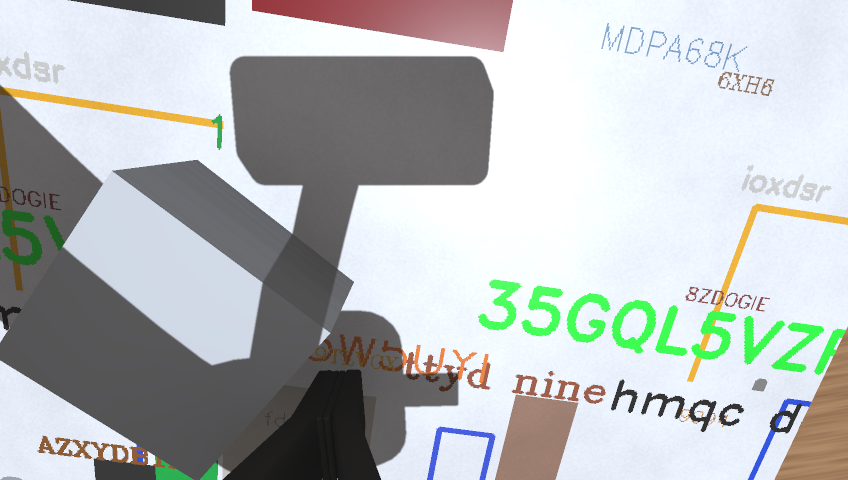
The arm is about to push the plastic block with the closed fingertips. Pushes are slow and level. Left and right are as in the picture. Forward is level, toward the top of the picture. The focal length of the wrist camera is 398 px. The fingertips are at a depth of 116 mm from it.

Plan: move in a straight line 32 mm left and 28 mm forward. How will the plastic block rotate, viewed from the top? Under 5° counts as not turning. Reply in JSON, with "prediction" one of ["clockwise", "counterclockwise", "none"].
{"prediction": "none"}

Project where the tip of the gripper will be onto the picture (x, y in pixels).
(218, 311)

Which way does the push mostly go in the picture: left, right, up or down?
left
